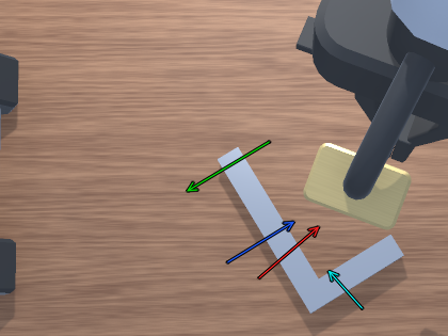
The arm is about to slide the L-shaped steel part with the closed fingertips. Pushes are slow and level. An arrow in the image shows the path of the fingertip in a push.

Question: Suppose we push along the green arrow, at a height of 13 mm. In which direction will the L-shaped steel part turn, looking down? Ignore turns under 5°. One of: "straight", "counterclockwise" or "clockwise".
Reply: counterclockwise
